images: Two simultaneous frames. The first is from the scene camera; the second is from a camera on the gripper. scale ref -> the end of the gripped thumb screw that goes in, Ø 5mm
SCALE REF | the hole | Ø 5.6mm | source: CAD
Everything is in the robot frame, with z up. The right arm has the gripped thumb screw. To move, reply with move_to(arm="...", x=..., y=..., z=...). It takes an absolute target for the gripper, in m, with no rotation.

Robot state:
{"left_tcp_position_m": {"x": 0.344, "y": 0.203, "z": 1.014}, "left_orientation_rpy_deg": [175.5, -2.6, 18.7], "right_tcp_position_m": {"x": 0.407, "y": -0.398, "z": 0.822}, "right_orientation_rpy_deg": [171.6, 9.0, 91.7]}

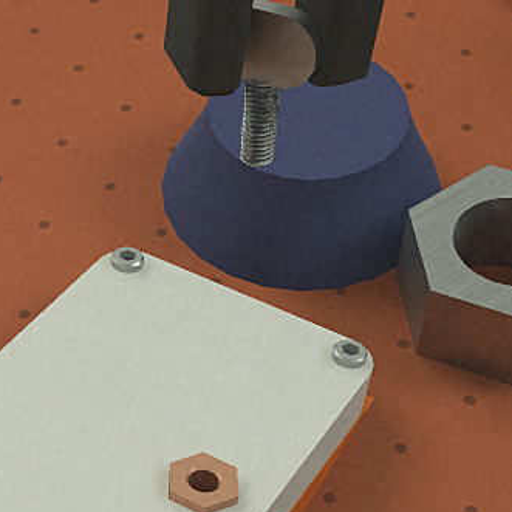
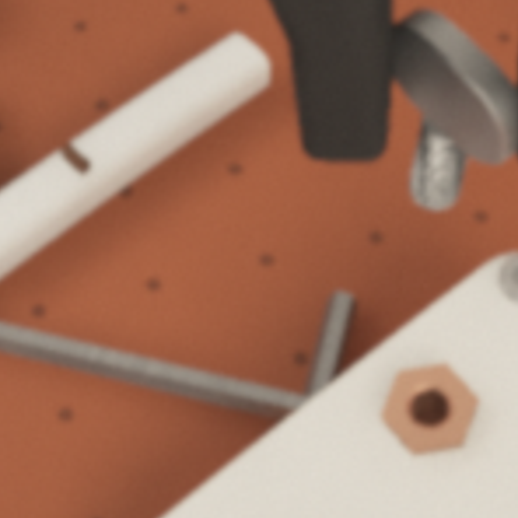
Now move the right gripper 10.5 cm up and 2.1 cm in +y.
move_to(arm="right", x=0.407, y=-0.377, z=0.927)
